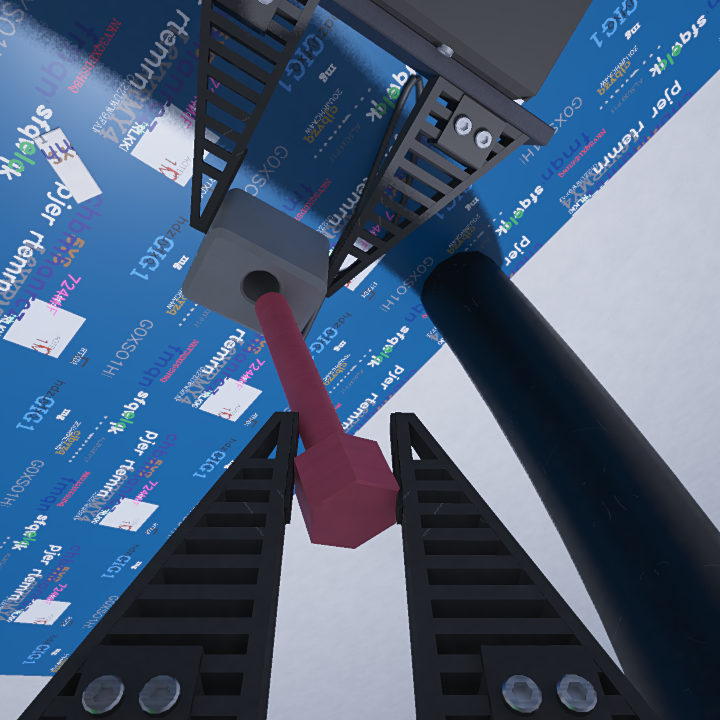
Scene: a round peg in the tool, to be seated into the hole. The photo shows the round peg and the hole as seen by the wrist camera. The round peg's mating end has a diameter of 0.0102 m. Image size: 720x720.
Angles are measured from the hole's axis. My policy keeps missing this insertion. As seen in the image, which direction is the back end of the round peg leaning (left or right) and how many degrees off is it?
Right, 17 degrees

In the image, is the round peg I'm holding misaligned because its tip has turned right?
No

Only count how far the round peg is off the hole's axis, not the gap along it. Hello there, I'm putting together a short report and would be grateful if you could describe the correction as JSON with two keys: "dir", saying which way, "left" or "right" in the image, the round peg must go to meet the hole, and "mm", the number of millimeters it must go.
{"dir": "left", "mm": 4.2}

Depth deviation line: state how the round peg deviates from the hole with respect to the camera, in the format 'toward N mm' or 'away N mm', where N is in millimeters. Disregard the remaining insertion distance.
away 4.0 mm

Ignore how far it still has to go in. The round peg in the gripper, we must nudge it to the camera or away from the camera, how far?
To the camera, 4.0 mm.
